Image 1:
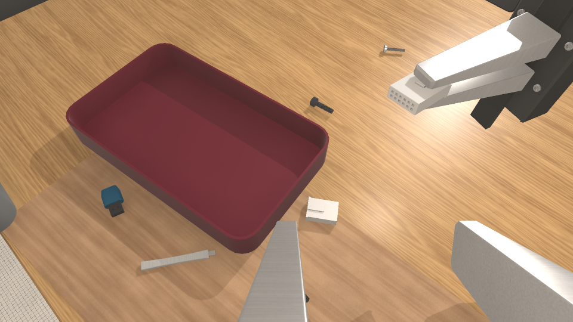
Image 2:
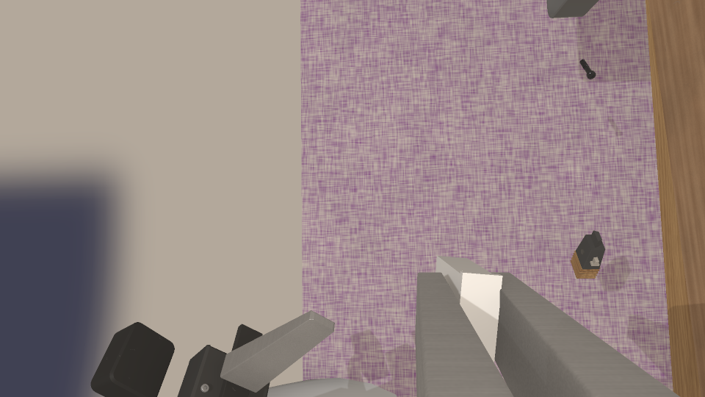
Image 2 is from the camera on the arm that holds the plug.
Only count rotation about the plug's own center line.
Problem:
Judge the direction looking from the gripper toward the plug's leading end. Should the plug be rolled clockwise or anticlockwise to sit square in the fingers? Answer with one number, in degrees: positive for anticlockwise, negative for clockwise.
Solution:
5

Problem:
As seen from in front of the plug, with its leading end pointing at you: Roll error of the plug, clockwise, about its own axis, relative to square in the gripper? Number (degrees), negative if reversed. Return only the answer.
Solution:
-5

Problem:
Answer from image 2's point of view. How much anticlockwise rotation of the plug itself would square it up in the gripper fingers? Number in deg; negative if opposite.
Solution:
5

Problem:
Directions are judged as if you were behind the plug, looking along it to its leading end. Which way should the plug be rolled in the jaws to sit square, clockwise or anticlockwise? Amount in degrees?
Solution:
Anticlockwise, 5°
